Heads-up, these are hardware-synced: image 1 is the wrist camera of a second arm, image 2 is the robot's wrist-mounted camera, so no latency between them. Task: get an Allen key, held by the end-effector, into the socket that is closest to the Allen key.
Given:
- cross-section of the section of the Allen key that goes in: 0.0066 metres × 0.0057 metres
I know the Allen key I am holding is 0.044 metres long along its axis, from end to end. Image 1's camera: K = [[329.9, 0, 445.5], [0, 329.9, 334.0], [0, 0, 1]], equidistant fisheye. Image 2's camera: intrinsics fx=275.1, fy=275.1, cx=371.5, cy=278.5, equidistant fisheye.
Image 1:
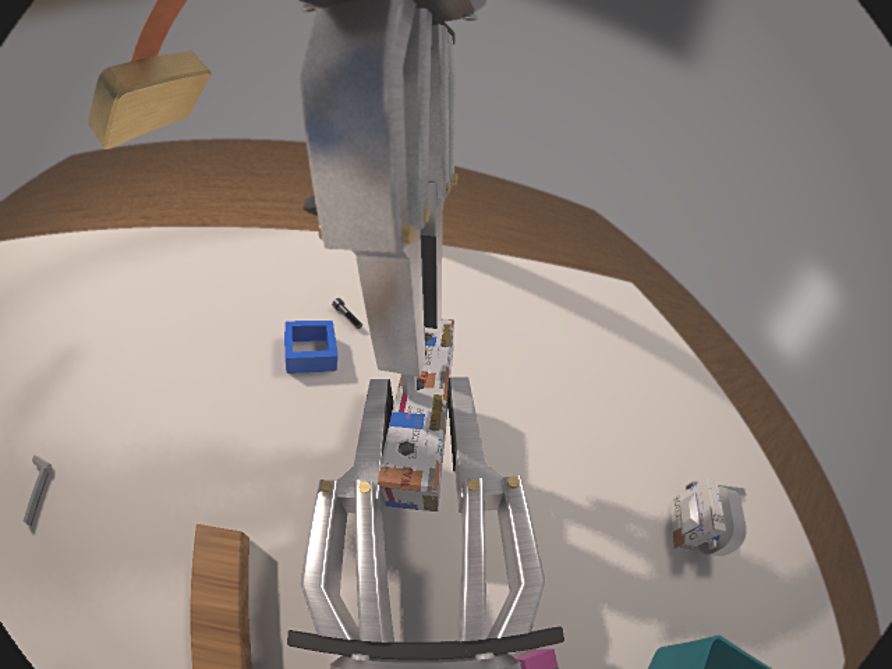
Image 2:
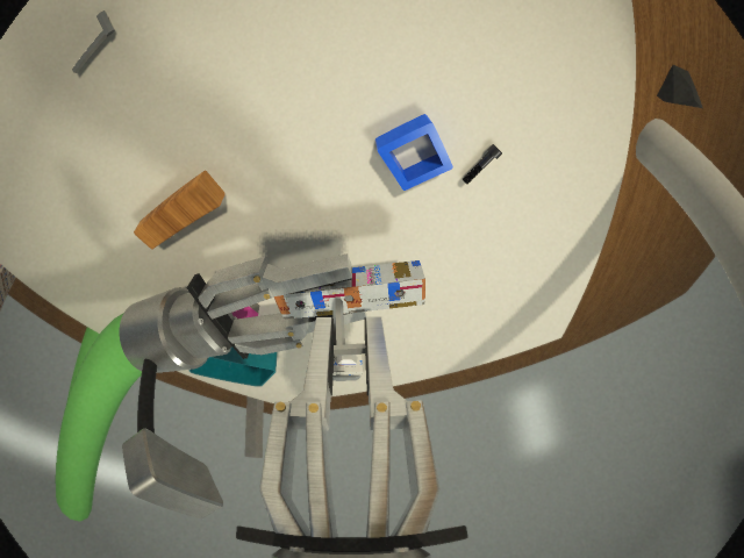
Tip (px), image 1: (409, 390)
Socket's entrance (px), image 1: (417, 384)
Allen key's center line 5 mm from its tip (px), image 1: (409, 382)
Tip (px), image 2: (338, 301)
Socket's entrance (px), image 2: (348, 299)
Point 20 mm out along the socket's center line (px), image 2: (348, 321)
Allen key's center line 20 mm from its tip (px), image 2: (338, 323)
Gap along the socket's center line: 3.1 mm
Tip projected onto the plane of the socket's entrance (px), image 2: (338, 298)
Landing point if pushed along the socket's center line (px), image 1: (410, 394)
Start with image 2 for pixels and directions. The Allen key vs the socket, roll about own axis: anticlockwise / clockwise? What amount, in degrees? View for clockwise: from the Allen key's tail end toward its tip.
Hard to tell from this view: probably between 31 degrees clockwise and 3 degrees clockwise. A closer look or another angle would help.
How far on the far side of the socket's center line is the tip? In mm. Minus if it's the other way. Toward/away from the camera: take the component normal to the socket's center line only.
-0.8
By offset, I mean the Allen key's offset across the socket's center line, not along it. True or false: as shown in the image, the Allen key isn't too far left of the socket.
False
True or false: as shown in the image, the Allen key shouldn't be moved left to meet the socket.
True
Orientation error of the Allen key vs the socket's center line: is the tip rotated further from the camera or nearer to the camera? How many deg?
0 degrees
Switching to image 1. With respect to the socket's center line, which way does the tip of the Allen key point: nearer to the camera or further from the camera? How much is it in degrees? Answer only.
Nearer, 3 degrees
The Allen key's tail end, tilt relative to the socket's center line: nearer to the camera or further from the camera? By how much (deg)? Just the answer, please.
Further, 3 degrees
